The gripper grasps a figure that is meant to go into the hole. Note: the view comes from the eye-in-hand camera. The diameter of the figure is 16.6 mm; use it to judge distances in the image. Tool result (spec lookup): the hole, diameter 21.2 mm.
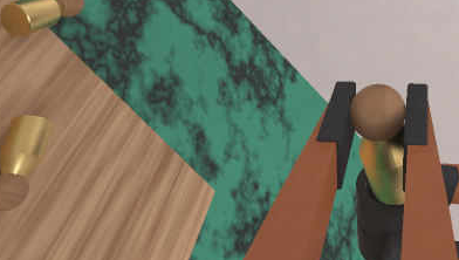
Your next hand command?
Swing the figure's tail end 10° right and 15° farther from the camera, pivoting on its leading end. Shift the figure 0.0058 m farther from the camera. Then guide it straight in.
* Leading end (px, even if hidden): [398, 180]
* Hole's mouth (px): [399, 182]
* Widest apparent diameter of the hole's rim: 67 px
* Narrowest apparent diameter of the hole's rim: 48 px
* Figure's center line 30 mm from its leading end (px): [378, 115]
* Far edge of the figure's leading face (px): [397, 158]
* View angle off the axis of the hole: 48°
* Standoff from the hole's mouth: 0.0060 m
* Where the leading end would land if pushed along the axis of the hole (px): [398, 195]
